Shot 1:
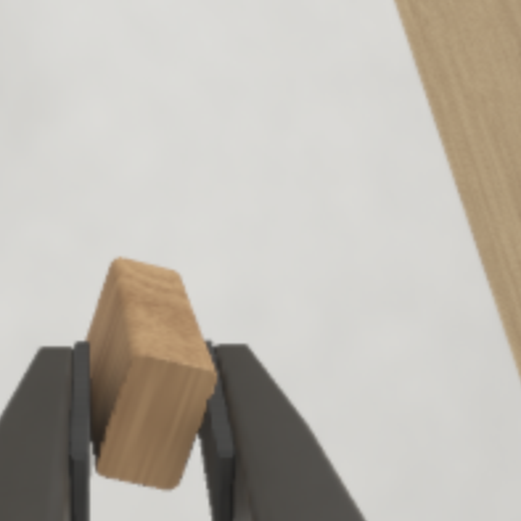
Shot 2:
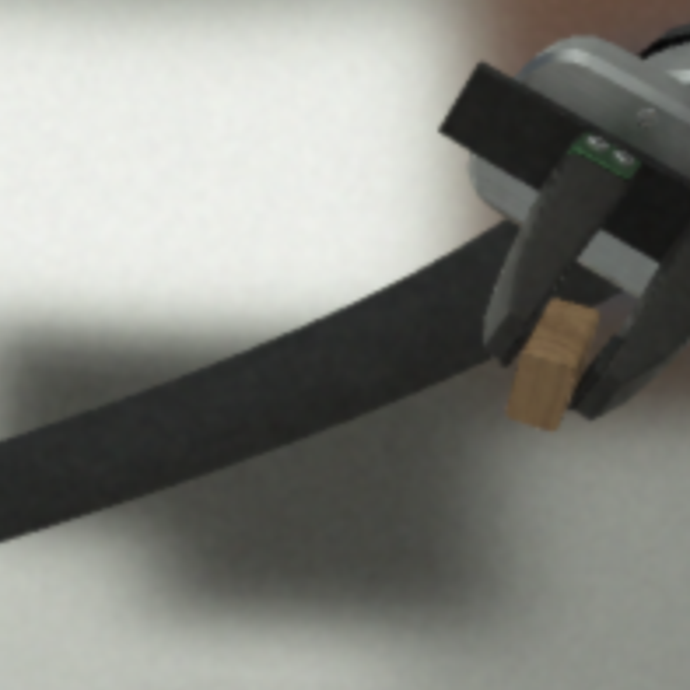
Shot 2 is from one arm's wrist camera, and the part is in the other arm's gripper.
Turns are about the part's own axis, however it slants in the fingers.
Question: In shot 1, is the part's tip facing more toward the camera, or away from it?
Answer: Away
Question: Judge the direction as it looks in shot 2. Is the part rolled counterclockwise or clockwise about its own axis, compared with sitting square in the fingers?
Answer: Counterclockwise
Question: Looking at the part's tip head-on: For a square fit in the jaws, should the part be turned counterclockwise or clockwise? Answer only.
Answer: Clockwise
